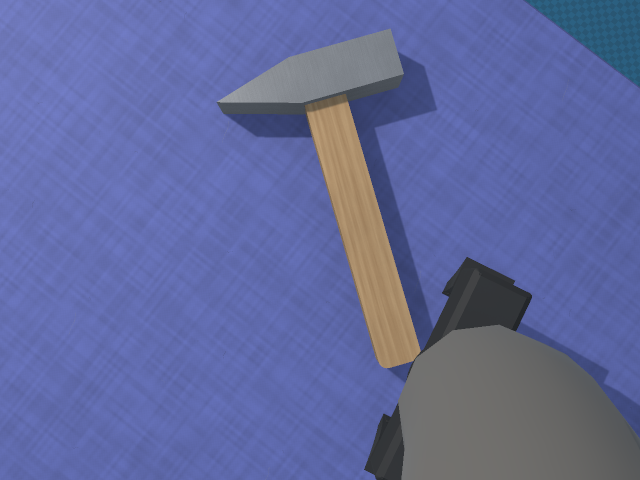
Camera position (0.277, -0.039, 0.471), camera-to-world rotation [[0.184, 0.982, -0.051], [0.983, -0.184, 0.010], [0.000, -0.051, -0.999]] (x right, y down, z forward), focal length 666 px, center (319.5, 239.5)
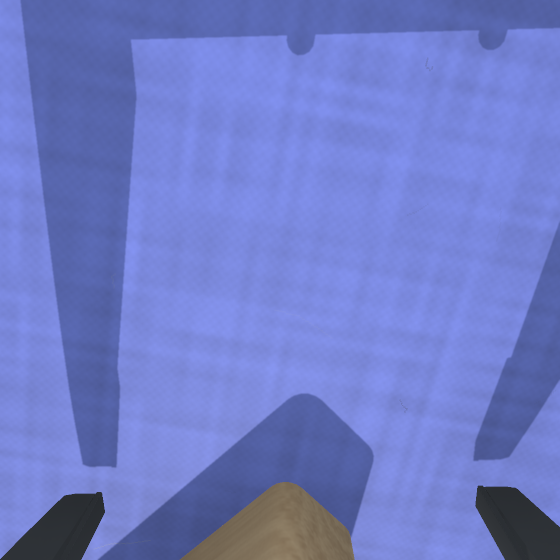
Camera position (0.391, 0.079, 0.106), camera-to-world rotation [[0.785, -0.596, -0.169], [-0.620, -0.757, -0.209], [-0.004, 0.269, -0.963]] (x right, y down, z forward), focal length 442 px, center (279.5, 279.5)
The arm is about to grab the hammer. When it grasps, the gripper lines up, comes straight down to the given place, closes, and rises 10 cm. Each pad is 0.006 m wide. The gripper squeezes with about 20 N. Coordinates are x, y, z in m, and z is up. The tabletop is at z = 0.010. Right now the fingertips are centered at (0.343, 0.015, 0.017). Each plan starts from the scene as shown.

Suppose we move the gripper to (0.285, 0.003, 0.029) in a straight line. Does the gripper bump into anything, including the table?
No

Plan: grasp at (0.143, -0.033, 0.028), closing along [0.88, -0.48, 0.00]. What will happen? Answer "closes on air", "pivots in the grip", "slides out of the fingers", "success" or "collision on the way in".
pivots in the grip

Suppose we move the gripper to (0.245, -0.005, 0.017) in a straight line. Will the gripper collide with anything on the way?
No

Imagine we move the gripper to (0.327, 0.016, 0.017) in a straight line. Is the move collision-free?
Yes
